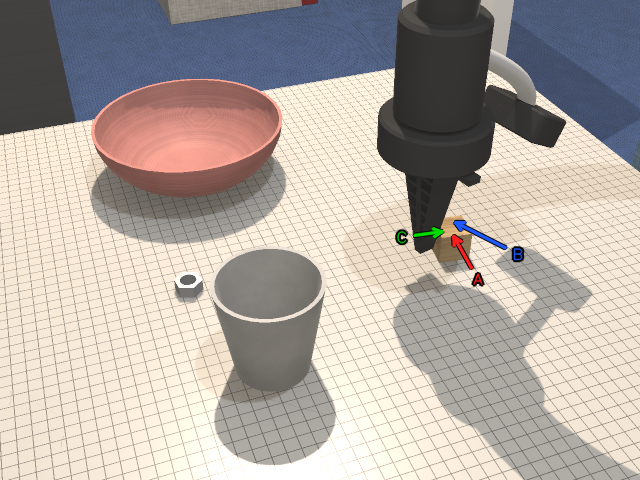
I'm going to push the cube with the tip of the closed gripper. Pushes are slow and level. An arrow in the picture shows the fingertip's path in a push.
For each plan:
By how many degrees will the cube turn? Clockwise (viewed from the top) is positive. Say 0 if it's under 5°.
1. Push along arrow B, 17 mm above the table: -28
